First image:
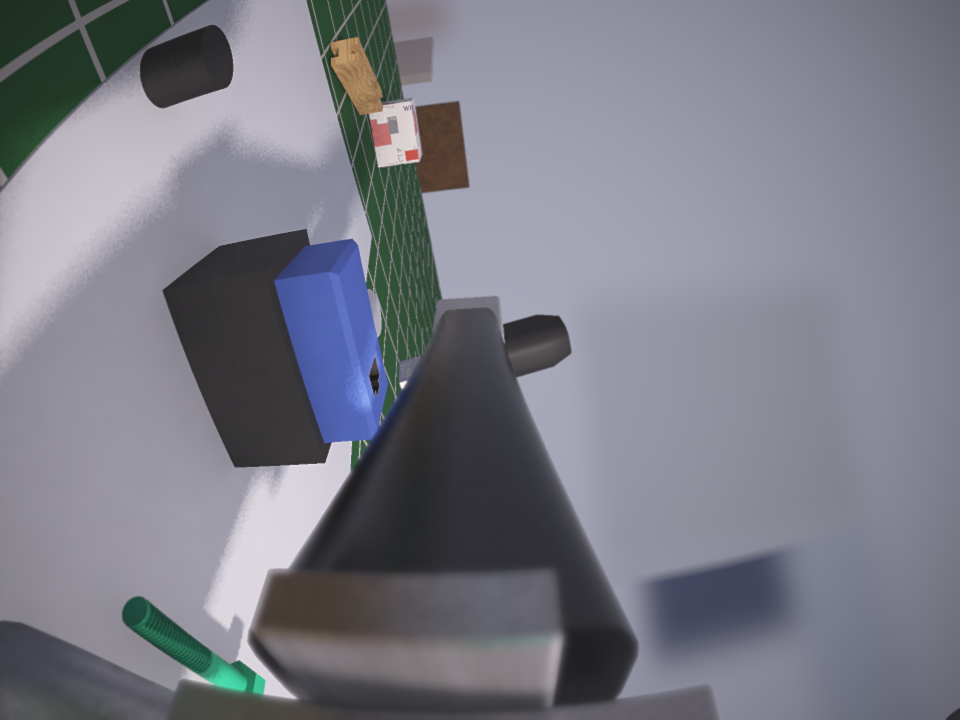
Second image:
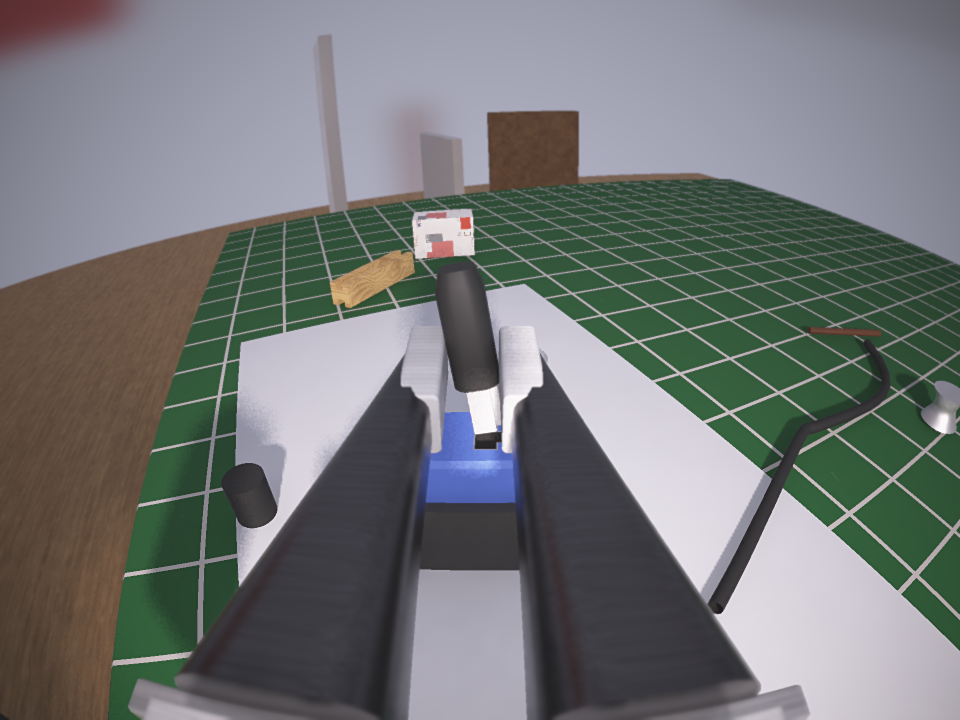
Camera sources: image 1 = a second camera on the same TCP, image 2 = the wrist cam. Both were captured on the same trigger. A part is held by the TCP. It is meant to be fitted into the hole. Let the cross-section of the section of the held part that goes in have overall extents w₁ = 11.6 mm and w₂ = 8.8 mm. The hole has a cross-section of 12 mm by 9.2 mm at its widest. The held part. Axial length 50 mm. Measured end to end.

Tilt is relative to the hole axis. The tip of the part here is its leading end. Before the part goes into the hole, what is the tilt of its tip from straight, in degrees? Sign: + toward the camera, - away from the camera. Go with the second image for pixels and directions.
+7°

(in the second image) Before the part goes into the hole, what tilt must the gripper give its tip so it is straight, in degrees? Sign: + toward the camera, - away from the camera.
-7°

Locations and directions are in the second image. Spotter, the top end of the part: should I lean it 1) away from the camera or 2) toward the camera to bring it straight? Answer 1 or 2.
2

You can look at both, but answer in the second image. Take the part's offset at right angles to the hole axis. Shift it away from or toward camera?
Away

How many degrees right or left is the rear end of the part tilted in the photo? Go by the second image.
8° left.
